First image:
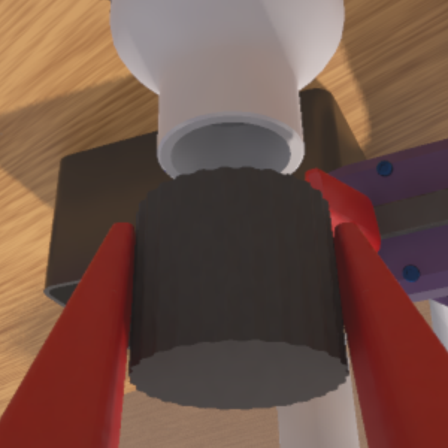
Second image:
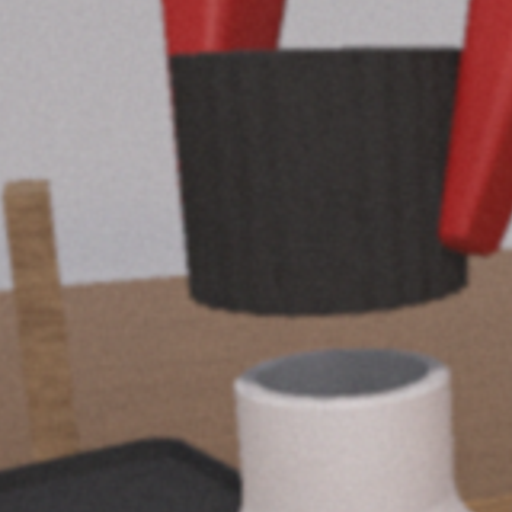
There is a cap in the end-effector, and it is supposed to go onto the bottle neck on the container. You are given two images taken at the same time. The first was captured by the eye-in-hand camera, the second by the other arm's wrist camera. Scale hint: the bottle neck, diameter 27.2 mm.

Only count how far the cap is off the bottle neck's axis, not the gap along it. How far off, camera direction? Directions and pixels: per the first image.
1.8 mm too far from the camera.

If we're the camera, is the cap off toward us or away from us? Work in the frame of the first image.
away from us
